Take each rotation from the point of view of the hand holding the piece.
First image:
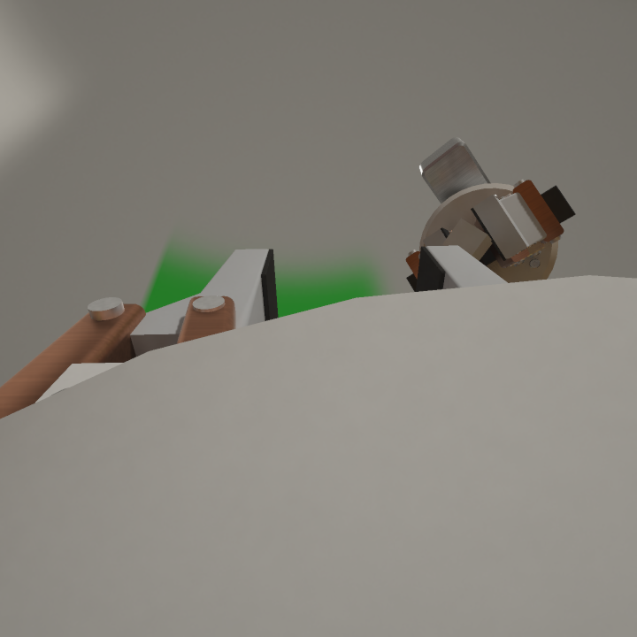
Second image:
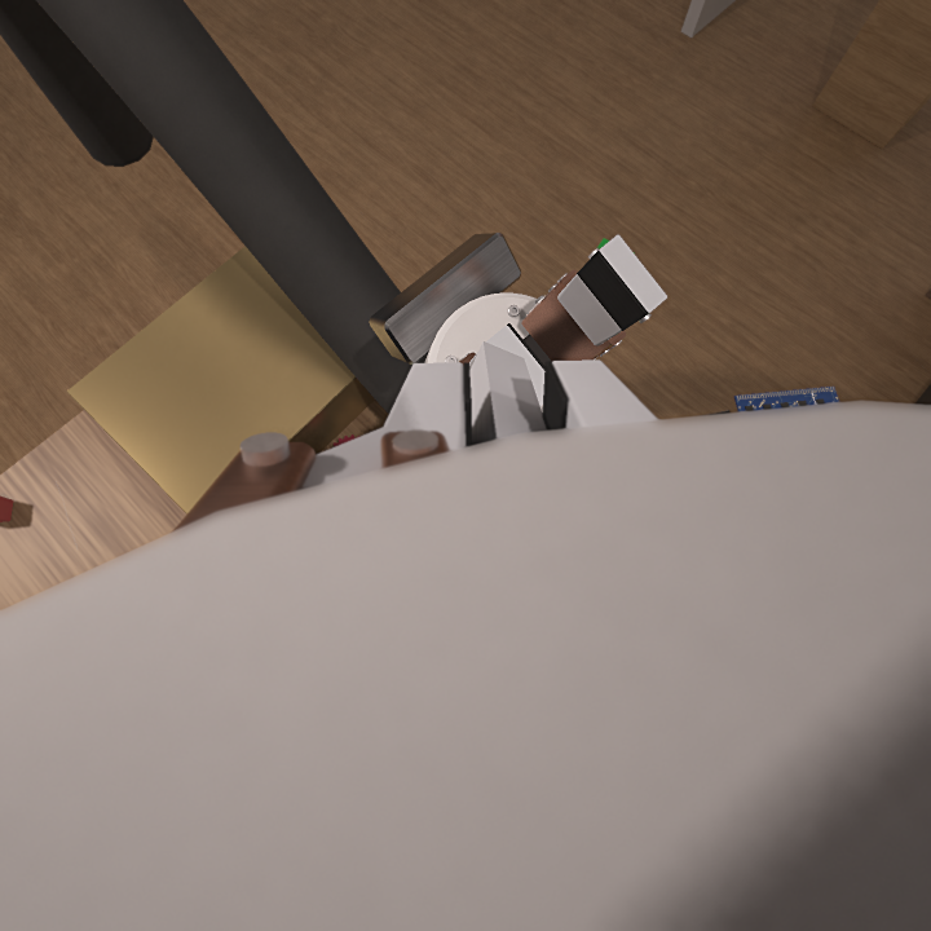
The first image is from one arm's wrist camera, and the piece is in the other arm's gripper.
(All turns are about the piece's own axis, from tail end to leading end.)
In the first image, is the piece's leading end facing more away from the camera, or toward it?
toward
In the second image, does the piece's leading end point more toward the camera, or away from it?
away
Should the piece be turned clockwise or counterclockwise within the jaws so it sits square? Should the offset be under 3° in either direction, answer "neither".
counterclockwise
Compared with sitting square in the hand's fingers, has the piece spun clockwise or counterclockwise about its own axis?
clockwise
